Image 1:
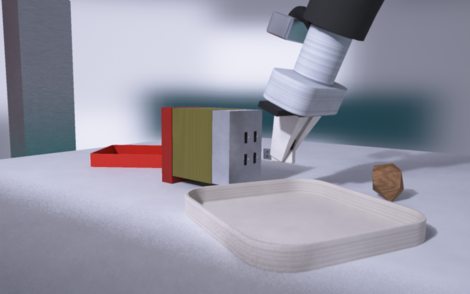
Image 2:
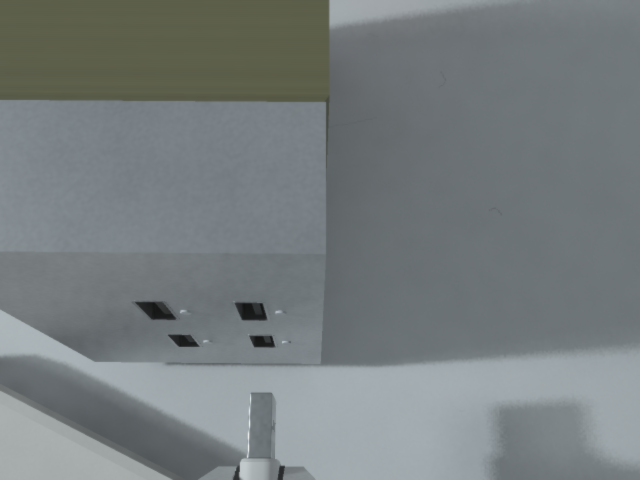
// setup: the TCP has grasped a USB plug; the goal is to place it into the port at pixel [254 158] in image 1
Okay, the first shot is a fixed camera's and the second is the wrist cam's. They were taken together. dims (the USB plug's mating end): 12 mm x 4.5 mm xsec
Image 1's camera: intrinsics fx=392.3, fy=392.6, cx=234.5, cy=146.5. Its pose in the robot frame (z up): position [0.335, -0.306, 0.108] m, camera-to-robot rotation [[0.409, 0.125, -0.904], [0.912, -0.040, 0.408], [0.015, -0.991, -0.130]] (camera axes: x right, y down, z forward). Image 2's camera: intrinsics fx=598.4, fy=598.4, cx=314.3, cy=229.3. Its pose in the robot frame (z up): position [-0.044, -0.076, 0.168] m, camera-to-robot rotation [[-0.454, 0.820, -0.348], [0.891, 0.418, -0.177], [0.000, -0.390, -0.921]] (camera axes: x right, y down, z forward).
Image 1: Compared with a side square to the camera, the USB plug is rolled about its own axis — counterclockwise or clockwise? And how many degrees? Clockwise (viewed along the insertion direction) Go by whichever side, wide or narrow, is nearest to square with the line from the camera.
Hard to tell from this view: somewhere between 4 deg clockwise and 35 deg counterclockwise. I'd look again from closer, or from another side.

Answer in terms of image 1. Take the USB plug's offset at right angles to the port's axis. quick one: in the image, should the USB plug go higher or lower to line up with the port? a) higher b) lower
b
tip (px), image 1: (264, 153)
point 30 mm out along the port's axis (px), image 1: (276, 161)
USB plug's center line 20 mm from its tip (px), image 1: (279, 155)
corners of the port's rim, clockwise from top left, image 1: (253, 152), (256, 152), (255, 163), (253, 163)
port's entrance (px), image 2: (262, 341)
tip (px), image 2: (263, 396)
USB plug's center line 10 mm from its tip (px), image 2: (261, 449)
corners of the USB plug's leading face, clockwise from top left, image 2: (249, 392), (272, 392), (276, 400), (255, 400)
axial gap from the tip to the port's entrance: 12.7 mm
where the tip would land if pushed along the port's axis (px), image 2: (266, 334)
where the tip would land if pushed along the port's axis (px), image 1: (255, 152)

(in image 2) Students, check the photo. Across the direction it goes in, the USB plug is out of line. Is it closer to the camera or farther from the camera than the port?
Closer
